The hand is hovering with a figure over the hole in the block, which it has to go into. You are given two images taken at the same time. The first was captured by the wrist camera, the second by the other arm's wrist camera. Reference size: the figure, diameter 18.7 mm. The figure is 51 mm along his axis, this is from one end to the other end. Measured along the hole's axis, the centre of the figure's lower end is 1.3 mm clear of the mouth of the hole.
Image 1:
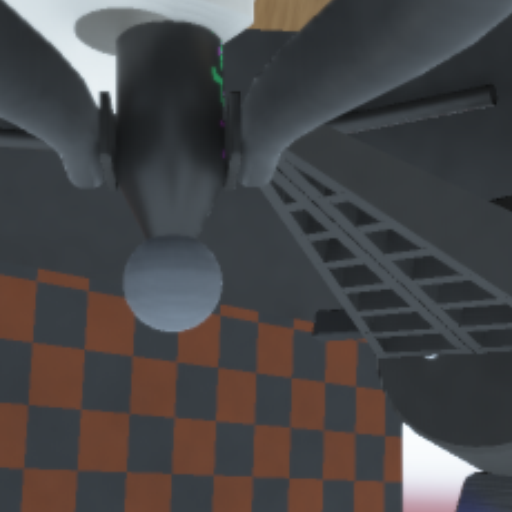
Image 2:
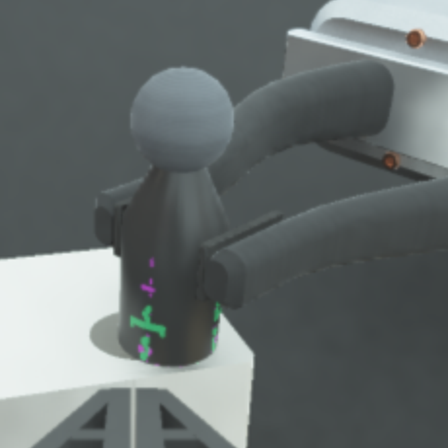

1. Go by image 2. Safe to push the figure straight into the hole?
No. Swing the figure's back end 3.5° further from the camera, pivoting on its leading end. Shift the figure 5.3 mm to the left and 4.4 mm further from the camera. Then push it straight in.
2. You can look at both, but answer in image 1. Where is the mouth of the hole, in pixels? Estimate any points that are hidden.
(130, 34)
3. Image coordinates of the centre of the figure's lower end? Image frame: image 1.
(169, 42)
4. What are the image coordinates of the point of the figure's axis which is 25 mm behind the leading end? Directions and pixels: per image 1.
(171, 181)
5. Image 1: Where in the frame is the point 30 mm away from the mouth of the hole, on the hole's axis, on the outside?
(121, 200)
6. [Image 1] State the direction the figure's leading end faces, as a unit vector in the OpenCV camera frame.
[-0.02, -0.99, 0.12]
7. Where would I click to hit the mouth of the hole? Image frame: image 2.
(140, 333)
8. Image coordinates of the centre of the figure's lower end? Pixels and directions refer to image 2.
(167, 340)
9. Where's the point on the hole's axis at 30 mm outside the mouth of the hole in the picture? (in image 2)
(142, 186)
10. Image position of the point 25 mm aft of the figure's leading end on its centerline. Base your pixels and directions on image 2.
(175, 219)
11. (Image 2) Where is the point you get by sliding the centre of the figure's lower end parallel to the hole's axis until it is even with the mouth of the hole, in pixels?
(167, 345)
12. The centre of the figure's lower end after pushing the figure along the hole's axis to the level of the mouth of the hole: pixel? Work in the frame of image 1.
(169, 35)
